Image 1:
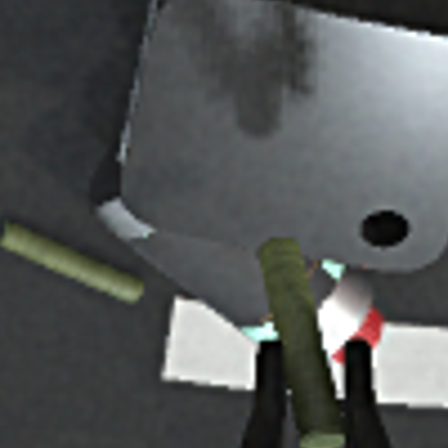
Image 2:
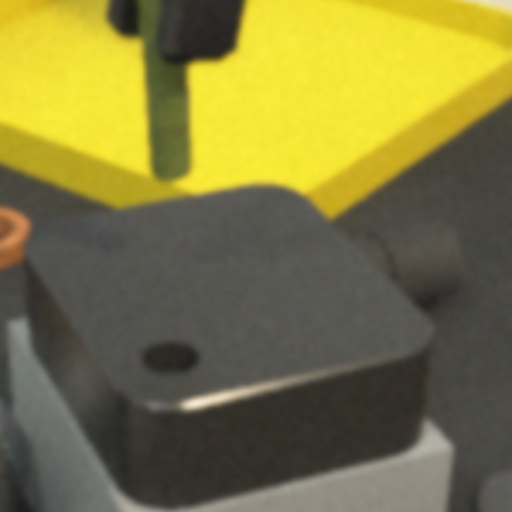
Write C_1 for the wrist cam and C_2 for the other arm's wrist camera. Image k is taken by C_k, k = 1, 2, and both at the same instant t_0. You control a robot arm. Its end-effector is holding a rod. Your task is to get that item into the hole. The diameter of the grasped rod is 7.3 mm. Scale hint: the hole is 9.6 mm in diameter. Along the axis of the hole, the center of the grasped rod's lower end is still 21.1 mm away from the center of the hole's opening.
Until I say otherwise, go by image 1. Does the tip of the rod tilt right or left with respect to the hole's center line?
left
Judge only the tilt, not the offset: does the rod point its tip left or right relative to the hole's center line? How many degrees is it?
10° left
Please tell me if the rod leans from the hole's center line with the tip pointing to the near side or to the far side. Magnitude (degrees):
11° to the near side
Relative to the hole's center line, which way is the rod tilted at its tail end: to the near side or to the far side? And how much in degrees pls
11° to the far side
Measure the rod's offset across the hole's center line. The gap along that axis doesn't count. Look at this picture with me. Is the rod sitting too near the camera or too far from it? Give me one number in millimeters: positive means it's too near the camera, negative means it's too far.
+15.0 mm
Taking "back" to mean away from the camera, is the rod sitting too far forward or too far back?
too far forward
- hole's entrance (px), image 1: [384, 229]
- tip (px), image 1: [278, 247]
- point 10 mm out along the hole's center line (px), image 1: [388, 263]
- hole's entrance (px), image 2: [170, 357]
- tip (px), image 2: [171, 170]
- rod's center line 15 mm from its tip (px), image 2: [167, 98]
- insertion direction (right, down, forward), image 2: [-0.01, 0.80, 0.59]
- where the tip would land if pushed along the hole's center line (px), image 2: [171, 280]
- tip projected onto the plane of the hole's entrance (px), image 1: [280, 172]
